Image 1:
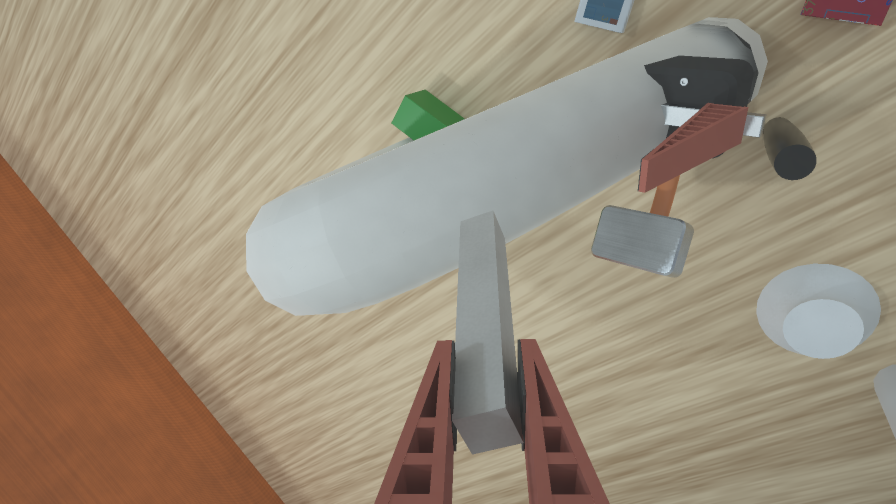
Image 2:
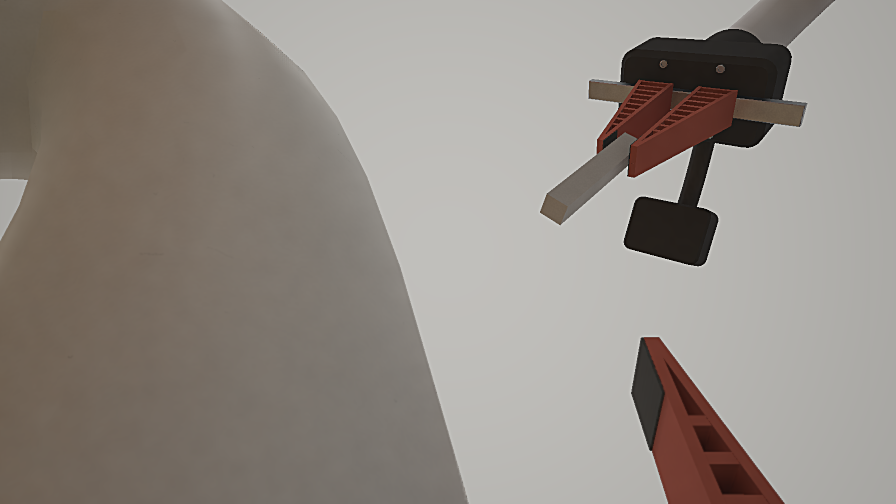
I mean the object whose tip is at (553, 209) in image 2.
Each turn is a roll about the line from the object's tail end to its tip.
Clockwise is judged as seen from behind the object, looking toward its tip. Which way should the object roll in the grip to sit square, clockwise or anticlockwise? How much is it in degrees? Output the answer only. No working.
19° clockwise
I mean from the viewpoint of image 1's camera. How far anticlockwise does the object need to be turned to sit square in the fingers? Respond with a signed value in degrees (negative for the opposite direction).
-19
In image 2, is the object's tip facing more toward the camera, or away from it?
toward
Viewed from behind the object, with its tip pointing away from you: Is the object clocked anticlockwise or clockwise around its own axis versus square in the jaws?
anticlockwise
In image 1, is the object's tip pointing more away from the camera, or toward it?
away
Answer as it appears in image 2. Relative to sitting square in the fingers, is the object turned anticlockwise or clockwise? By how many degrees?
19° clockwise
